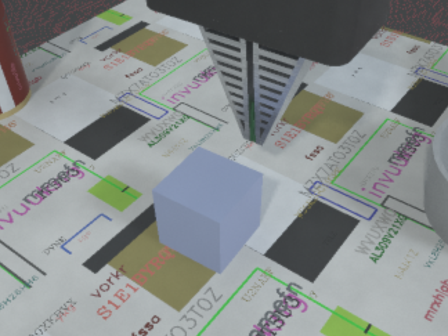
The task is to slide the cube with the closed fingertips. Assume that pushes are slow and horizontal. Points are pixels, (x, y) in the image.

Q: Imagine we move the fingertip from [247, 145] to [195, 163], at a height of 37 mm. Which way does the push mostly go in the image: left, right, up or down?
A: left

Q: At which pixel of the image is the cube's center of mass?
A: [209, 209]

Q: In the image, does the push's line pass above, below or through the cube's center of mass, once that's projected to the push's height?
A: Above it

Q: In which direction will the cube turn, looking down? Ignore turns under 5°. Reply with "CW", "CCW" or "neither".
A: CCW
